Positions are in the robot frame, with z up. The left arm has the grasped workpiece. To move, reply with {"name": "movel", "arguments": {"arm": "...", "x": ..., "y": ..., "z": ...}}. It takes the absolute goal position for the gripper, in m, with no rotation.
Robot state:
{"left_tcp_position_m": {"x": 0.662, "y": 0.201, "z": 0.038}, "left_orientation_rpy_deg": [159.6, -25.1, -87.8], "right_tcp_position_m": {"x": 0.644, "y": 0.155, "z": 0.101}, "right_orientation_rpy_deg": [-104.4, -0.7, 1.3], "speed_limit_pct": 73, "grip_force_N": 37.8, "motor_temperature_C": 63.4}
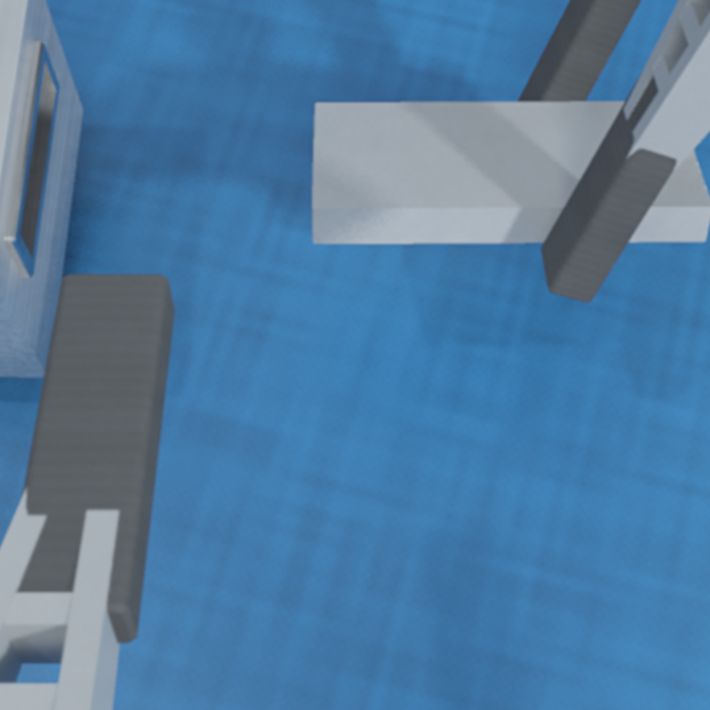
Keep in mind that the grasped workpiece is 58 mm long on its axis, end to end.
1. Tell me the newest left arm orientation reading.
[159.6, -25.1, -87.8]
